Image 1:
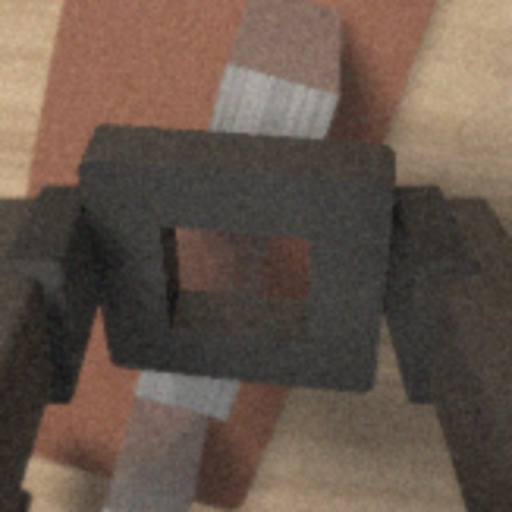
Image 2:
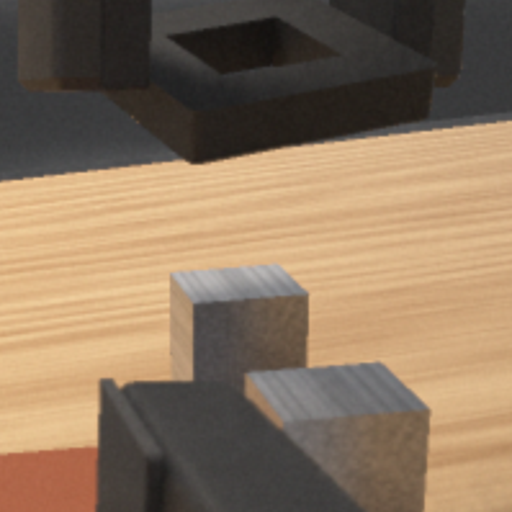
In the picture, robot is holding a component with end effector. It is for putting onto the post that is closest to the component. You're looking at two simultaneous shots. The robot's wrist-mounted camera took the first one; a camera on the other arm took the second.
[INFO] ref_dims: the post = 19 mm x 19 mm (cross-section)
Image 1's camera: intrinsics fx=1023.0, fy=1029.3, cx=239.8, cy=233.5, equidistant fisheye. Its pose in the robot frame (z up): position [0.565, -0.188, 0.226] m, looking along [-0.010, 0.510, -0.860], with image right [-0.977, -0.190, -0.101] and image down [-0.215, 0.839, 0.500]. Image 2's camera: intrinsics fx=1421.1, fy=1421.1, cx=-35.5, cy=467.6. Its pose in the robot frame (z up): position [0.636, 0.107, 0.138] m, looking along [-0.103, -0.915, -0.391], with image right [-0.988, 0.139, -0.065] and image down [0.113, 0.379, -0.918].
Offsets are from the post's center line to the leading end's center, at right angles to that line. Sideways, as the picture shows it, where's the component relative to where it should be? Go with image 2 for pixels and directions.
Too far right
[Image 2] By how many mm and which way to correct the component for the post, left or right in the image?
1.4 mm left
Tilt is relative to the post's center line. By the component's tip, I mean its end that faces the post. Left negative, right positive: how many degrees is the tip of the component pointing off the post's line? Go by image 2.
-3°
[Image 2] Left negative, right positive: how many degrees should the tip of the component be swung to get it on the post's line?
3°
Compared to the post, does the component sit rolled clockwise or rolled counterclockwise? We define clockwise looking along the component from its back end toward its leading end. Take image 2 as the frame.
Counterclockwise
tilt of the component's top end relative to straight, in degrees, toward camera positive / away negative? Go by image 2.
+12°
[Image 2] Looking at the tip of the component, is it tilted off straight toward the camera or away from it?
Away
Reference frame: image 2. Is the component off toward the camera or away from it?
toward
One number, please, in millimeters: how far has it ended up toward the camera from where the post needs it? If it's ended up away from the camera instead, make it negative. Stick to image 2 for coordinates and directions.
+3.7 mm
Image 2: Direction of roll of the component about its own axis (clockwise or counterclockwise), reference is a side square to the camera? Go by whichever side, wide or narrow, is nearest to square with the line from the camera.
Counterclockwise
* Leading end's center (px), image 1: (245, 246)
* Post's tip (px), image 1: (267, 130)
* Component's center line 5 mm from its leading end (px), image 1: (239, 270)
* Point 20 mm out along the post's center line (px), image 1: (256, 185)
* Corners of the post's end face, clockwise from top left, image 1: (226, 63), (338, 96), (304, 194), (198, 163)
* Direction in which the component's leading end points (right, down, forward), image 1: [0.15, -0.67, 0.73]
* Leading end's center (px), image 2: (247, 96)
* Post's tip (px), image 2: (237, 282)
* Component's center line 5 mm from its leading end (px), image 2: (250, 65)
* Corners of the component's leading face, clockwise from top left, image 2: (78, 75), (295, 37), (434, 119), (190, 167)
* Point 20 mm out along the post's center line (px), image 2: (238, 163)
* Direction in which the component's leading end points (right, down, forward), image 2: [0.05, 0.81, 0.58]
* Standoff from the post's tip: 31.2 mm
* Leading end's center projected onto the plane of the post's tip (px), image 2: (245, 288)
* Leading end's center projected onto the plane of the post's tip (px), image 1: (263, 151)
